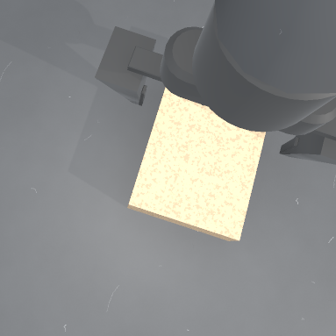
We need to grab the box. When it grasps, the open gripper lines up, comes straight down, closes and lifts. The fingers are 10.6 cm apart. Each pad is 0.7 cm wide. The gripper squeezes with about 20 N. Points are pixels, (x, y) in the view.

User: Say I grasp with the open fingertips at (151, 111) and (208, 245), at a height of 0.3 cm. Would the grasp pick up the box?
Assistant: No
